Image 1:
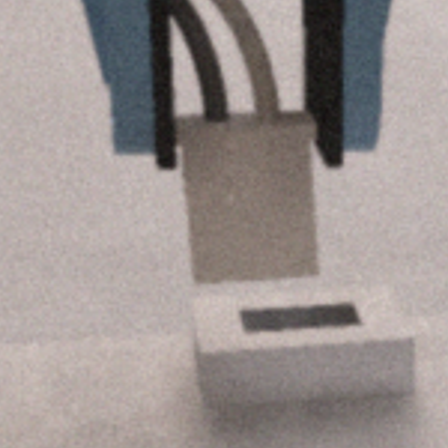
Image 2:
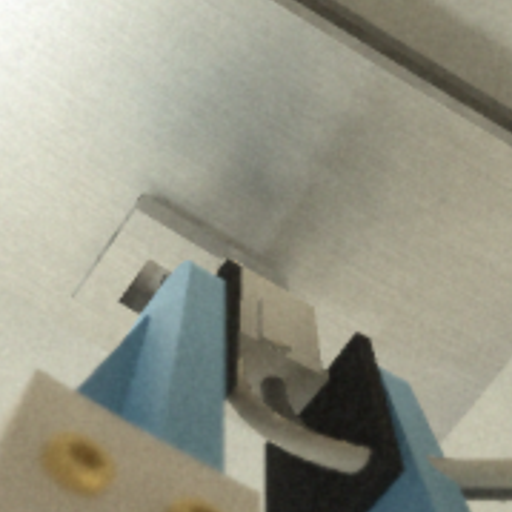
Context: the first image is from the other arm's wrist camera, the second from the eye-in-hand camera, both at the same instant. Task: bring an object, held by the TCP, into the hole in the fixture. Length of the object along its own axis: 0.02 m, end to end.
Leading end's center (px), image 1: [254, 271]
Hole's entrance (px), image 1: [300, 317]
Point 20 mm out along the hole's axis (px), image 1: [295, 177]
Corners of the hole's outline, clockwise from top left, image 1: [238, 310], [353, 302], [363, 325], [244, 333]
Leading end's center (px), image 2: [253, 302]
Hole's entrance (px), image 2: [176, 305]
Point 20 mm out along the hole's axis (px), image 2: [163, 366]
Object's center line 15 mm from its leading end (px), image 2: [252, 356]
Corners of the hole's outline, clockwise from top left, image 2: [148, 258], [235, 309], [202, 351], [117, 301]
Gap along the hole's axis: 11.0 mm
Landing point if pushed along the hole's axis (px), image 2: [253, 272]
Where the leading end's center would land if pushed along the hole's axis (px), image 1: [258, 351]

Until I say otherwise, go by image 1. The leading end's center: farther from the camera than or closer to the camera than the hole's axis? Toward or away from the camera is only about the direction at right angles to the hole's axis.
Closer

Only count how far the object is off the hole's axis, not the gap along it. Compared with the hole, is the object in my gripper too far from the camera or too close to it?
It's too close to the camera.

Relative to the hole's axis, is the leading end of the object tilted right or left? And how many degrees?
Right, 1.6°

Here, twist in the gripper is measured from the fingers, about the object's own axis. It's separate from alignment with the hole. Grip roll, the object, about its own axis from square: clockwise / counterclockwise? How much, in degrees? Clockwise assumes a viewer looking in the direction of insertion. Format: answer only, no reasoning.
Clockwise, 0.8°
